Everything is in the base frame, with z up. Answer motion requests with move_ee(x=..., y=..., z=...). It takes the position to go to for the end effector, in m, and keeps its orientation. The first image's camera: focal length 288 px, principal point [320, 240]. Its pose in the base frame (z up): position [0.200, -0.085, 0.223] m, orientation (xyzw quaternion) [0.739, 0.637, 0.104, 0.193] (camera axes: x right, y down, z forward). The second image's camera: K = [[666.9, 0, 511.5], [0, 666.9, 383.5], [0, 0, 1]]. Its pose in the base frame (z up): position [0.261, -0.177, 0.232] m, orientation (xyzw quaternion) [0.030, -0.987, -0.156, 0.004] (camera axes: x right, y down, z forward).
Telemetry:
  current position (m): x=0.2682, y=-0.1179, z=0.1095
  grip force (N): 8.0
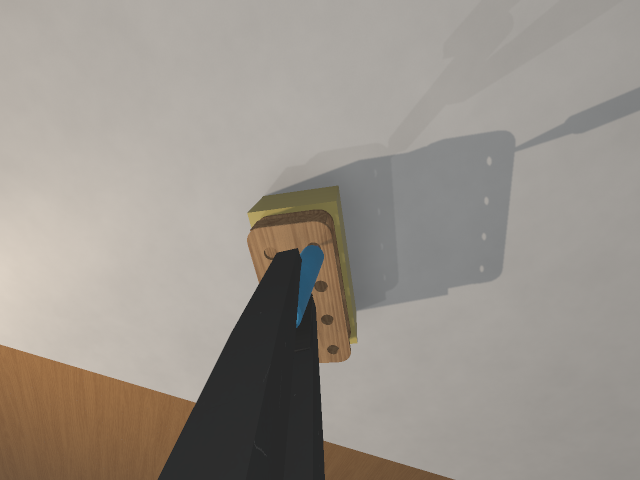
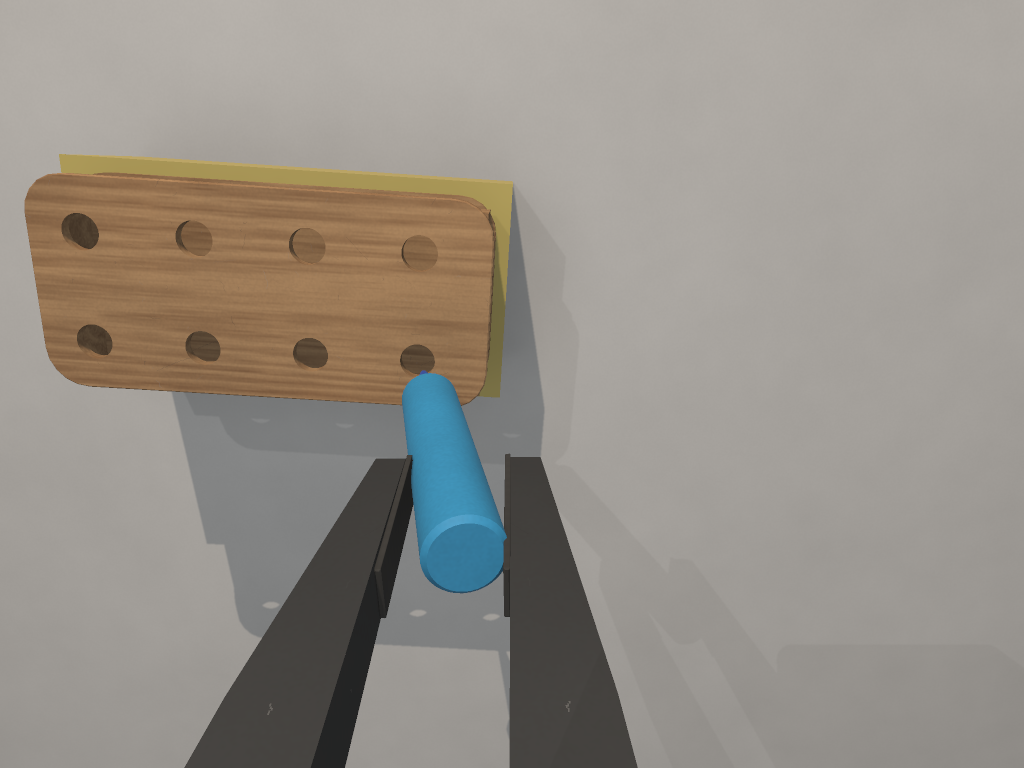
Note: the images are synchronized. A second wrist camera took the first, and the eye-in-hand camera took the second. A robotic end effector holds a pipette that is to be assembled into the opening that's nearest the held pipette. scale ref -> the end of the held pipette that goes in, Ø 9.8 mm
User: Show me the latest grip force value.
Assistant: 8.0 N
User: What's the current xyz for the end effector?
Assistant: x=0.2682, y=-0.1179, z=0.1095
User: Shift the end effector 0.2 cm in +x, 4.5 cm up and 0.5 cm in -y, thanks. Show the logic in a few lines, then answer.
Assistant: Now at x=0.2682, y=-0.1179, z=0.1095
Move by x=0.0020, y=-0.0050, z=0.0450
x: 0.2682 + 0.0020 = 0.2702
y: -0.1179 - 0.0050 = -0.1229
z: 0.1095 + 0.0450 = 0.1545
So: move_ee(x=0.2702, y=-0.1229, z=0.1545)
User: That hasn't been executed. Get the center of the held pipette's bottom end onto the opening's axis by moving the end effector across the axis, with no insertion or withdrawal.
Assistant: move_ee(x=0.2703, y=-0.1211, z=0.1095)
